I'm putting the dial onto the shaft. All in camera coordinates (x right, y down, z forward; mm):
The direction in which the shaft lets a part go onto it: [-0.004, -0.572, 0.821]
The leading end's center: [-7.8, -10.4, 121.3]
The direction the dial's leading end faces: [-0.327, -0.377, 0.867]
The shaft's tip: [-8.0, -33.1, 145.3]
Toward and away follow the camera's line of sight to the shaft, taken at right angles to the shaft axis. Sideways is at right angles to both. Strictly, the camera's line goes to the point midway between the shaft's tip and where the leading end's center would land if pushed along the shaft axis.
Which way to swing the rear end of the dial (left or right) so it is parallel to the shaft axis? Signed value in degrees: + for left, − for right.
17

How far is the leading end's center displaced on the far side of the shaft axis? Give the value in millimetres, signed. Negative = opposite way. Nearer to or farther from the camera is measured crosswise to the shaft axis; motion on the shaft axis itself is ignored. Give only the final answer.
4.8

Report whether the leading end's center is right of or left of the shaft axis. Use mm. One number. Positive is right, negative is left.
0.7

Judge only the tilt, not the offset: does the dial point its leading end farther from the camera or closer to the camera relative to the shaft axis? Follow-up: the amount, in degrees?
14° farther
